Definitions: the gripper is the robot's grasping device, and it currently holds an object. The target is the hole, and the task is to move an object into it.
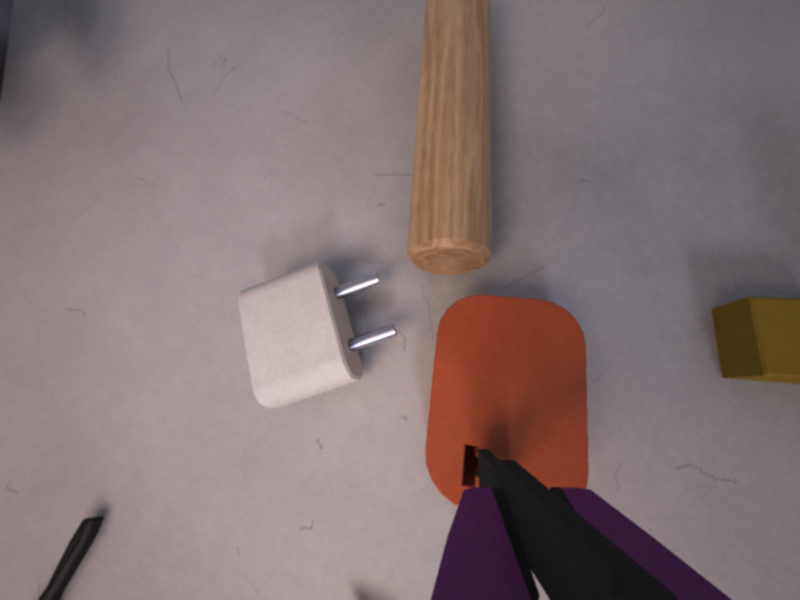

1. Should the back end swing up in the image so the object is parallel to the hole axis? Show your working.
Leading end at (496, 468)
30 mm back along its center line: (552, 528)
If it were straight, that would be at (519, 508)
The difference has a component of 19.8 px down in the image
At about 7.28 px/mm, that's 19.8 / 7.28 = 2.7 mm
Its back end leans asin(2.7 / 30) = 5° that way, so its leading end points up in the image
=> Yes
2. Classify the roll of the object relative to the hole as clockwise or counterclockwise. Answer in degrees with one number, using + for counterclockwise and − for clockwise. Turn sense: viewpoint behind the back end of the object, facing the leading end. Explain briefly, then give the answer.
Across its leading end, its midline runs from (478, 468) to (515, 468)
Matched to the hole, that would run from (478, 466) to (515, 471)
So it's rolled about 7° counterclockwise
=> 7
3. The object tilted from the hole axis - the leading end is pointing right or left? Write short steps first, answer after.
Leading end at (496, 468)
30 mm back along its center line: (552, 528)
If it were straight, that would be at (519, 508)
The difference has a component of 31.1 px right
At about 6.64 px/mm, that's 31.1 / 6.64 = 4.7 mm
Its back end leans asin(4.7 / 30) = 9° that way, so its leading end points left
=> Left
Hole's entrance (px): (482, 467)
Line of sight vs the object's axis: 22°
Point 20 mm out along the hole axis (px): (490, 488)
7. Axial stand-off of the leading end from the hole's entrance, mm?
Hard to tell from nearly end-on: roughly 0 to 9 mm. A side view would settle it.
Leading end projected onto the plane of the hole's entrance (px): (495, 466)
